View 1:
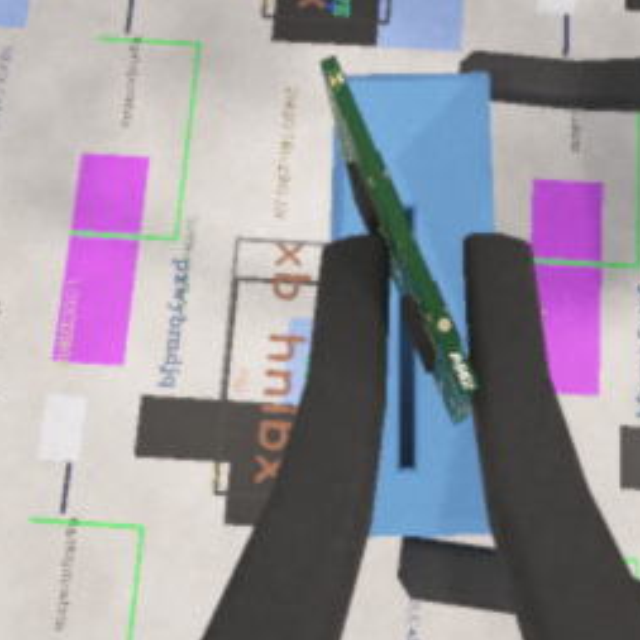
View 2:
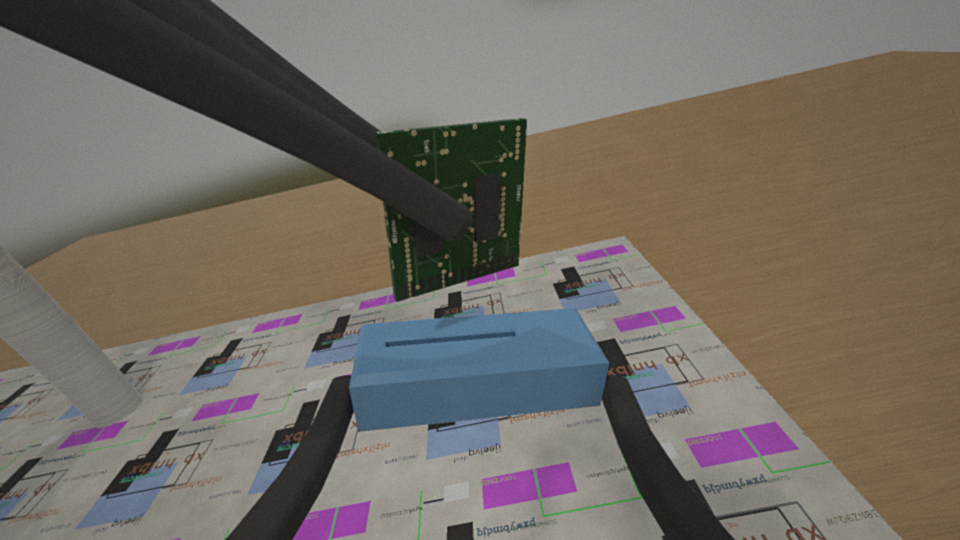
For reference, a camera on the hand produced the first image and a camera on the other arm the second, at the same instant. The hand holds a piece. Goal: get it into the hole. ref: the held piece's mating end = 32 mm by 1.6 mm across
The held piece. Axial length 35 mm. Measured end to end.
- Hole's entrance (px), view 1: (406, 329)
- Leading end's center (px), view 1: (402, 287)
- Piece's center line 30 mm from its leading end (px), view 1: (395, 225)
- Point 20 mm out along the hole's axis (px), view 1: (402, 302)
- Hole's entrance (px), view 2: (452, 337)
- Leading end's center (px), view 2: (460, 281)
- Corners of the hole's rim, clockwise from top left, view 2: (386, 340), (514, 329), (516, 334), (385, 345)
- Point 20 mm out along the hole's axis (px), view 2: (449, 267)
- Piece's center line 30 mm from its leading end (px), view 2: (458, 150)
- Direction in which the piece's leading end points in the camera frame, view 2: [-0.01, 0.88, 0.48]
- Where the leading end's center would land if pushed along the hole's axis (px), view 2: (461, 336)
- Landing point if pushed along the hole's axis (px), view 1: (405, 310)
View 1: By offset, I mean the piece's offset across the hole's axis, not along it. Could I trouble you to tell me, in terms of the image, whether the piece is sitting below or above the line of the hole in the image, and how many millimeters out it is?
Above, 2.4 mm
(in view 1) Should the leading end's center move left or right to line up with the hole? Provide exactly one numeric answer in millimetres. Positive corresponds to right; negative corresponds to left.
0.1
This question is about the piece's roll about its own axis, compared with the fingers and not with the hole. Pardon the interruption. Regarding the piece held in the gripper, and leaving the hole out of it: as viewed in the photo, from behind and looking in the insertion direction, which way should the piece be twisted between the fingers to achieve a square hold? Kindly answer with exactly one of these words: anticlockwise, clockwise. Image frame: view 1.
clockwise
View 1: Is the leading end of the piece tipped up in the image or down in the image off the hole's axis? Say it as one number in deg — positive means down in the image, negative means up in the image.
0
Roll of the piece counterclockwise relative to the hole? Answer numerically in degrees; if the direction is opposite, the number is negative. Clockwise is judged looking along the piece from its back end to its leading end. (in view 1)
23
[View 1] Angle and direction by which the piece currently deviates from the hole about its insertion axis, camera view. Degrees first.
23° counterclockwise
